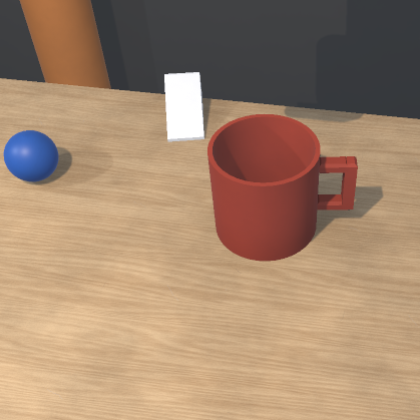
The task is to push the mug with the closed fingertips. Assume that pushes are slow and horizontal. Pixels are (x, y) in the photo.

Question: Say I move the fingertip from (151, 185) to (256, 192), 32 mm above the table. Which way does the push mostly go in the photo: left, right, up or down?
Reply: right

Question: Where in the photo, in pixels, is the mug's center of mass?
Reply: (272, 193)

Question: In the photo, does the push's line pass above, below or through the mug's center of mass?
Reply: Through it

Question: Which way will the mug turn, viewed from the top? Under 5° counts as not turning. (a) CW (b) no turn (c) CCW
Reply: b
